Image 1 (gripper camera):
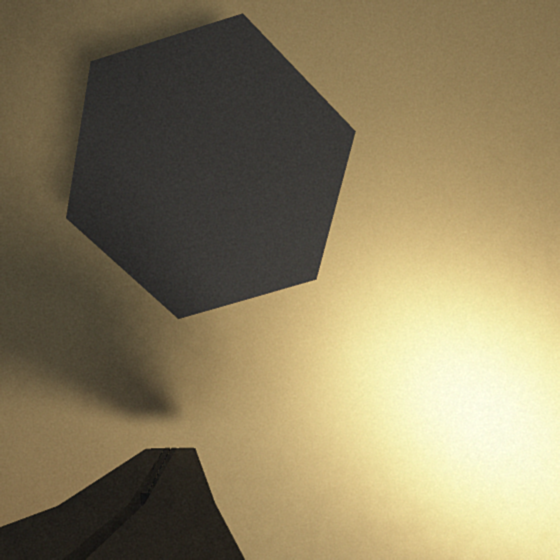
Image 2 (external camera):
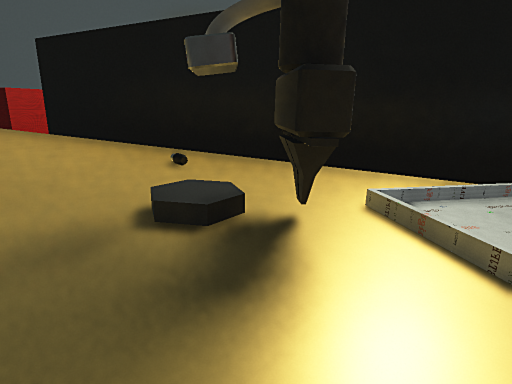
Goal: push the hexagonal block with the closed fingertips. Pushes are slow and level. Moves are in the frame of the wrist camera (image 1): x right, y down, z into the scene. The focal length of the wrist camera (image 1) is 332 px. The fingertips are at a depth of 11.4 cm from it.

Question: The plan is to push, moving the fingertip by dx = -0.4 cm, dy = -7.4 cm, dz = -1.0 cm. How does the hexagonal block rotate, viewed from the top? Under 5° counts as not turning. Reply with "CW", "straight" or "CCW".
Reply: CW
